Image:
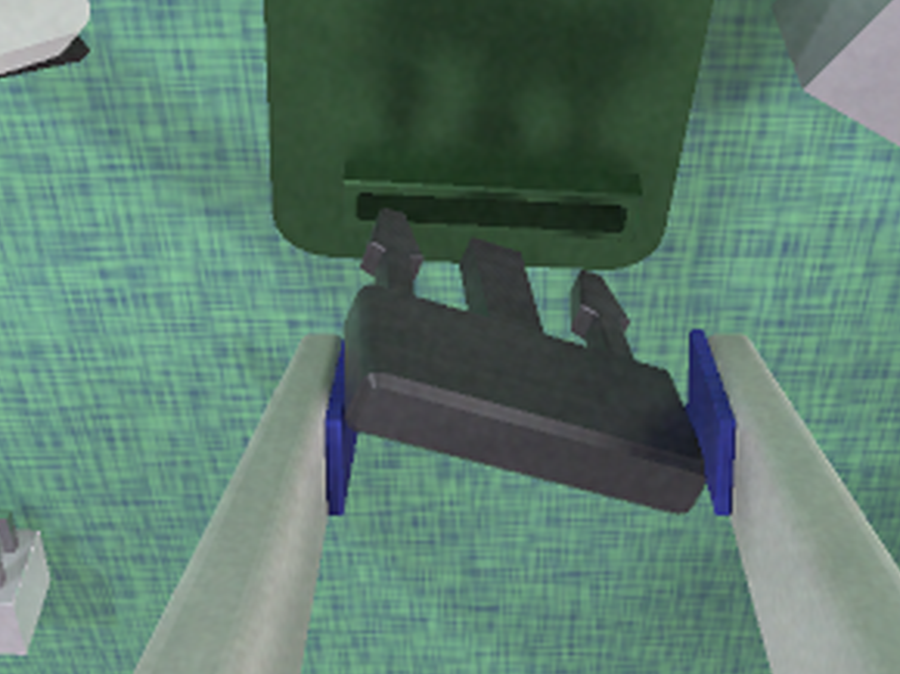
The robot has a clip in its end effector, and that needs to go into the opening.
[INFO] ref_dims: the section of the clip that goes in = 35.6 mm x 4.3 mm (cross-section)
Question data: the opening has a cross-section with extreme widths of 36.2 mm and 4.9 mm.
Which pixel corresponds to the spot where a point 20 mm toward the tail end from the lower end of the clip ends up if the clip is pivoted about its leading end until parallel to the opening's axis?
[490, 381]
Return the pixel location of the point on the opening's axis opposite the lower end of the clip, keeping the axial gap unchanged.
[491, 236]
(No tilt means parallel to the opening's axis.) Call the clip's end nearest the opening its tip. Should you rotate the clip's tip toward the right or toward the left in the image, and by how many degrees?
Toward the right, 7°
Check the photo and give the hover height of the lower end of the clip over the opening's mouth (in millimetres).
4
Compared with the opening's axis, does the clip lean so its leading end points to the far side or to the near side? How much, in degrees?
14 degrees to the far side
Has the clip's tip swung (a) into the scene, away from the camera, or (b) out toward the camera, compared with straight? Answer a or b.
a
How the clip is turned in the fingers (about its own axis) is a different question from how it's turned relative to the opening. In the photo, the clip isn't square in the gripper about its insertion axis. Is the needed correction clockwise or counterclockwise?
Counterclockwise
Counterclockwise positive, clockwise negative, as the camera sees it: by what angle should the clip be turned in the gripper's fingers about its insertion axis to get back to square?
23°
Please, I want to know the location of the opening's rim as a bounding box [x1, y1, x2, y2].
[355, 192, 628, 233]
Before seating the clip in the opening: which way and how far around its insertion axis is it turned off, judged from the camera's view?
clockwise 20°
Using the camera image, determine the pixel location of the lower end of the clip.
[489, 256]
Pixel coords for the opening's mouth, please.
[491, 213]
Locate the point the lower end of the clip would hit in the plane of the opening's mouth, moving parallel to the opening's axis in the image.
[489, 232]
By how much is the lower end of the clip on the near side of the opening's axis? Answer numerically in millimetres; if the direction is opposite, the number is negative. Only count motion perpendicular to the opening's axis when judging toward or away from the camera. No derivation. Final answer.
-3
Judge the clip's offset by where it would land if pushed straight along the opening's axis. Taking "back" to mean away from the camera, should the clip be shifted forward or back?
forward
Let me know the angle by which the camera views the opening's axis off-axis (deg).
44
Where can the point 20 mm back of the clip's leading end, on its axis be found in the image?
[511, 349]
